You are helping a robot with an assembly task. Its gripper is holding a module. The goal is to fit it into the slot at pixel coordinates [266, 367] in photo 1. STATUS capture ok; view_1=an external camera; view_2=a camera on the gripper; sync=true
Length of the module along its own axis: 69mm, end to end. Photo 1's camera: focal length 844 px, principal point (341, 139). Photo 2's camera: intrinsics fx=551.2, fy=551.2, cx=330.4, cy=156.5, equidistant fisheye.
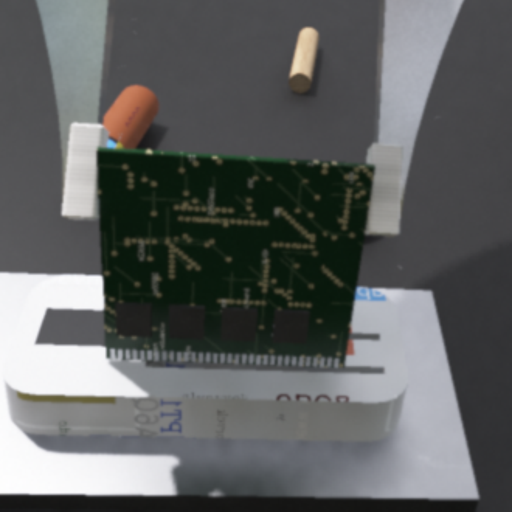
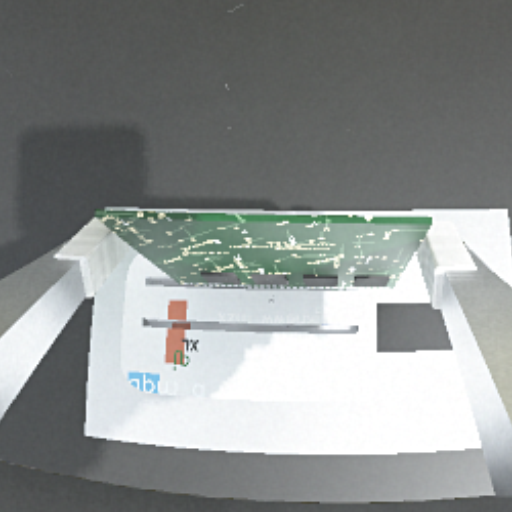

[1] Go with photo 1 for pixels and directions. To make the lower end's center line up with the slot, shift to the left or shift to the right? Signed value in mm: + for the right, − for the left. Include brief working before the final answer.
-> Lower end at (226, 362), slot at (266, 367)
Gap along the axis ≈ 1.1 mm
Pushed straight in, it lands at (226, 364)
Its miss has a component of 40.2 px to the left
Scale that way ≈ 3.55 px/mm
Offset = 40.2 / 3.55 = 11.3 mm
So: 11.3
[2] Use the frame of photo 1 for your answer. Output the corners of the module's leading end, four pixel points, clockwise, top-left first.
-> (111, 355), (339, 364), (340, 368), (110, 359)
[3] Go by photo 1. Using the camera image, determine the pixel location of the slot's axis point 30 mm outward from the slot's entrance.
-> (274, 286)
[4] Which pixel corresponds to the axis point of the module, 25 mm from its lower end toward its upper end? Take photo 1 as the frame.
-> (230, 294)
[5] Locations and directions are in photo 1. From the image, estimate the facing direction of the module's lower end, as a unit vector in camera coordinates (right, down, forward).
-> [-0.11, 0.85, 0.51]
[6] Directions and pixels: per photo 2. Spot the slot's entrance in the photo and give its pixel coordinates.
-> (249, 284)
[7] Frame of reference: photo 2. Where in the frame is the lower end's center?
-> (284, 286)
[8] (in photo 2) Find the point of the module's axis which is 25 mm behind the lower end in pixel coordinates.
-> (277, 268)
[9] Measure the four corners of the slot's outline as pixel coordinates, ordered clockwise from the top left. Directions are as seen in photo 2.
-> (146, 276), (357, 281), (357, 290), (145, 285)
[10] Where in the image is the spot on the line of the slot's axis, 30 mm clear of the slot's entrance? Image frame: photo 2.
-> (232, 262)
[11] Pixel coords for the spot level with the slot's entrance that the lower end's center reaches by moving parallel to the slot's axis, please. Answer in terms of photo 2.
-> (285, 286)
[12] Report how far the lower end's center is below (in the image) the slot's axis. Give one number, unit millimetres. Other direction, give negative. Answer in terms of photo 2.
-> 0.3
